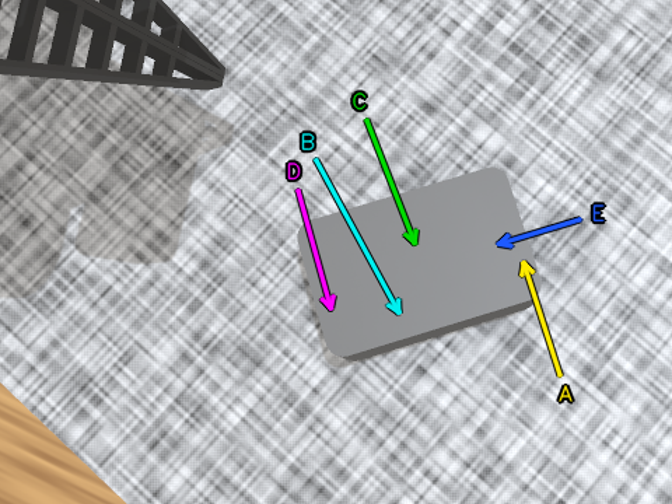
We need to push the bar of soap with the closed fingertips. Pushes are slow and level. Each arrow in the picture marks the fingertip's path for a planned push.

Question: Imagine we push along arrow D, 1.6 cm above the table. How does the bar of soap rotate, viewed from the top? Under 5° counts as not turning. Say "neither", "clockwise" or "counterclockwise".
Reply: counterclockwise
